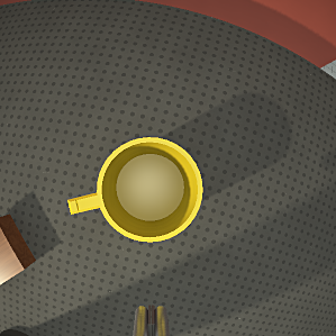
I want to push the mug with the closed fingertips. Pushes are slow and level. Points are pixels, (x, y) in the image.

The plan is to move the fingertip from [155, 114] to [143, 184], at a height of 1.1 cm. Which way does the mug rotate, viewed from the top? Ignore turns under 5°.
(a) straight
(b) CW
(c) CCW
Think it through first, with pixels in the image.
In the image, it goes mostly down.
The center of mass is at [143, 189].
The push's line passes through the center of mass.
Pushing down, through the center of mass, slides it with almost no turn.
Answer: a
